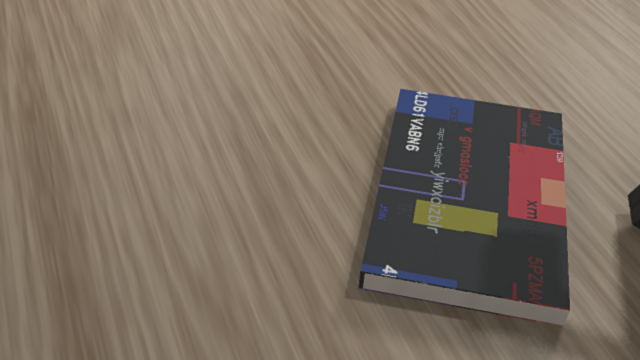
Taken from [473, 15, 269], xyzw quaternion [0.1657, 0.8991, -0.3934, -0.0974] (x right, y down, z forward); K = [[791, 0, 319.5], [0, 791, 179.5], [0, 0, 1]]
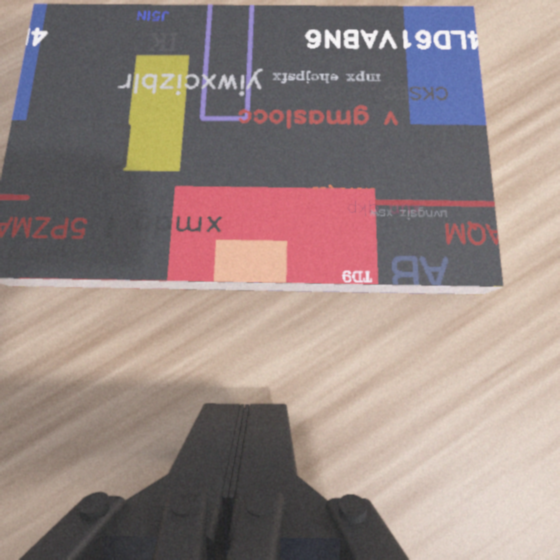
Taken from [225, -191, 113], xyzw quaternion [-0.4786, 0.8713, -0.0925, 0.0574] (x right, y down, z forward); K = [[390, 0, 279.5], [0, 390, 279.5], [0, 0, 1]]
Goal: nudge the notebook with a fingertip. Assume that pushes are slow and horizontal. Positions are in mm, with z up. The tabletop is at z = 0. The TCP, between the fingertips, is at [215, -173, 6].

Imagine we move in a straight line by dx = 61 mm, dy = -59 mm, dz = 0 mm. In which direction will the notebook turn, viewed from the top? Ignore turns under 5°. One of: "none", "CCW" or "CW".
CCW

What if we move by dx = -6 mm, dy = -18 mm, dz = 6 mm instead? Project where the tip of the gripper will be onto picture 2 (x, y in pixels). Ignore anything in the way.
[320, 420]
